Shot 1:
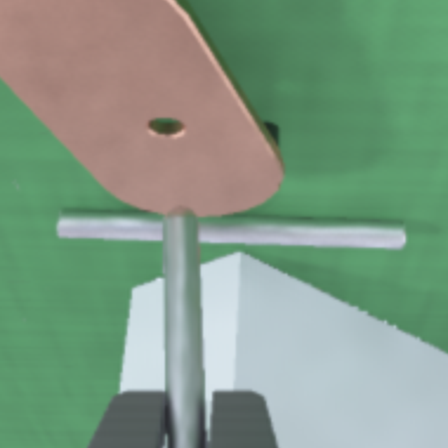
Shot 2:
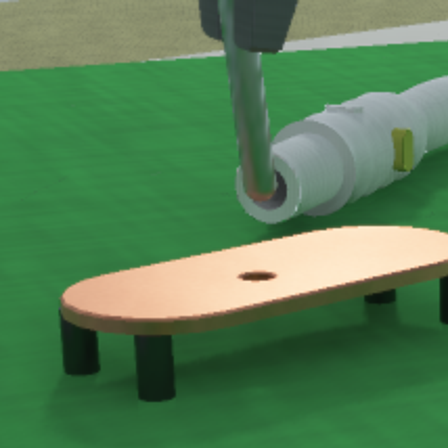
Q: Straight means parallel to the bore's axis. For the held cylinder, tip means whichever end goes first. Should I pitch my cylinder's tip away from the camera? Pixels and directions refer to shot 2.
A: No.

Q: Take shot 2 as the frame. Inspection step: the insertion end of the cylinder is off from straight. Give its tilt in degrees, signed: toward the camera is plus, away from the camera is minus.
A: -8.5°

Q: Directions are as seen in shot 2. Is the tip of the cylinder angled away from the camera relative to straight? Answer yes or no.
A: yes

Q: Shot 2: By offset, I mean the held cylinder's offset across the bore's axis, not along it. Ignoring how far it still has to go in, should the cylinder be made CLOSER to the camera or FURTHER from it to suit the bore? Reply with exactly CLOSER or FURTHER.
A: FURTHER

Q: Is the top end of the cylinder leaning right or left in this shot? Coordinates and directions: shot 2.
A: Left.

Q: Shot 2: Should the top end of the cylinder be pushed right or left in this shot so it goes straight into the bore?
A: Right.

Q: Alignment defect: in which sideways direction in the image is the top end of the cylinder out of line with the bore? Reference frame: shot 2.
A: Left

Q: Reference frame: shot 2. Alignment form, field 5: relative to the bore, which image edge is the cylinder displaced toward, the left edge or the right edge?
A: Right edge
